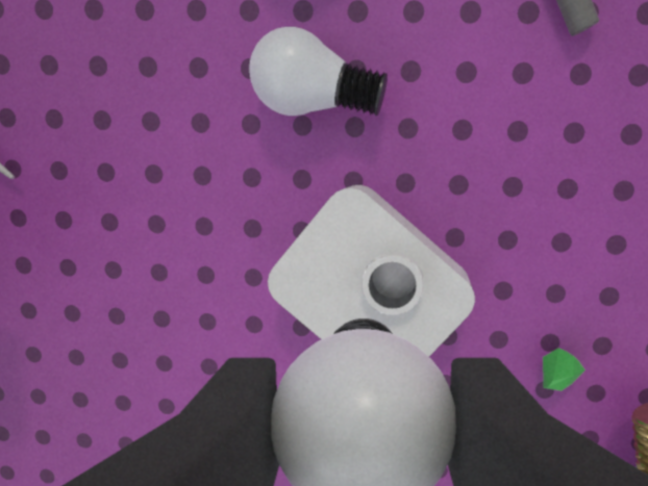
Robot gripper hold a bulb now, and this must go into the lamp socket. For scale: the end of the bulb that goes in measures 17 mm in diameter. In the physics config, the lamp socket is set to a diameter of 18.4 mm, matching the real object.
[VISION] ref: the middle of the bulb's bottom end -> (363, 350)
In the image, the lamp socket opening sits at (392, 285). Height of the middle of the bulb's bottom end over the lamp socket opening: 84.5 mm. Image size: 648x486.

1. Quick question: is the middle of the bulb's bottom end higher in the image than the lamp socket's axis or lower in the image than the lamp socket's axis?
higher

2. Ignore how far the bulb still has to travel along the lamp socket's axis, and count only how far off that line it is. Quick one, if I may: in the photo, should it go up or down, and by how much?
Down, 2.8 mm

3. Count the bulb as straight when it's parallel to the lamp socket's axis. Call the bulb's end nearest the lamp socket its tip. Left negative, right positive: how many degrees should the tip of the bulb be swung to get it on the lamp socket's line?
6°

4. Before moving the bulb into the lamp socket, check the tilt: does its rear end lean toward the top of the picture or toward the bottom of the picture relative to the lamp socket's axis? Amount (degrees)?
down, 1°

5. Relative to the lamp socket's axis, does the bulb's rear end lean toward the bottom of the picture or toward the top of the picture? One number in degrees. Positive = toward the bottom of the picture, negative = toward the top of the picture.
1

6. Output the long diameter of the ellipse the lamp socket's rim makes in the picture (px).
48 px

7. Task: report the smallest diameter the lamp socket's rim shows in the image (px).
46 px

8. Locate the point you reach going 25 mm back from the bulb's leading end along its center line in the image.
(363, 393)

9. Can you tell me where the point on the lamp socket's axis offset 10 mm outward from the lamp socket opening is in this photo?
(390, 291)

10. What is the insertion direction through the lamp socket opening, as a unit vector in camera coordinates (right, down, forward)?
[0.11, -0.23, 0.97]

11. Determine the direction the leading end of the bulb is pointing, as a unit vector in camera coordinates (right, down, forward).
[0.00, -0.24, 0.97]

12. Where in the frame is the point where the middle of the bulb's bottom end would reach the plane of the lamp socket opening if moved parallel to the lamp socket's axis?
(387, 278)

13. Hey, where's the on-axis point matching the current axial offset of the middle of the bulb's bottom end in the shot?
(371, 361)

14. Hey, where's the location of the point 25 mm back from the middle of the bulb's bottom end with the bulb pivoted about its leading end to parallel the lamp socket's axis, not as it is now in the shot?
(349, 392)
